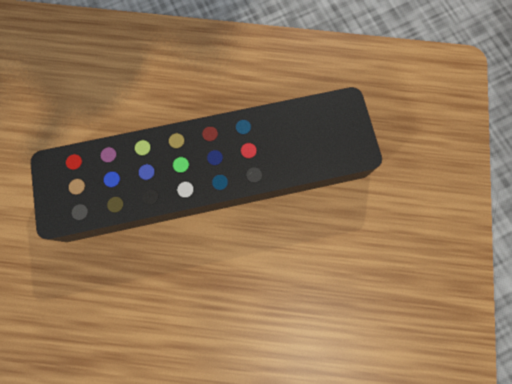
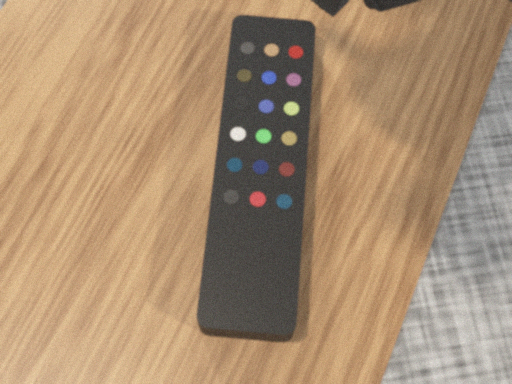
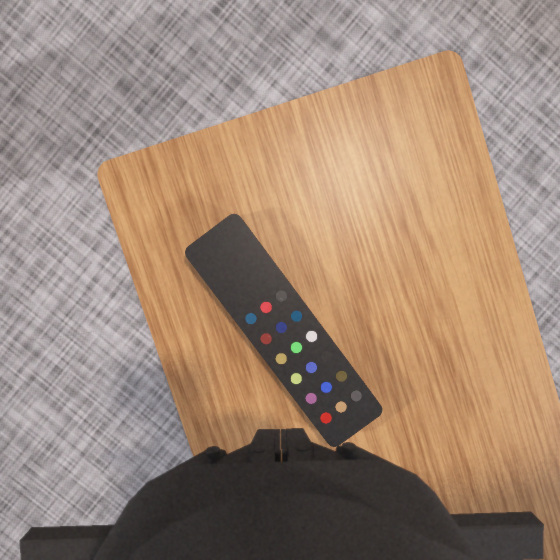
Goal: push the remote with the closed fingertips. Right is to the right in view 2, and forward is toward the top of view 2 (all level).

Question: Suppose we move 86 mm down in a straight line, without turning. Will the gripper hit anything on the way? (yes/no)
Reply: no
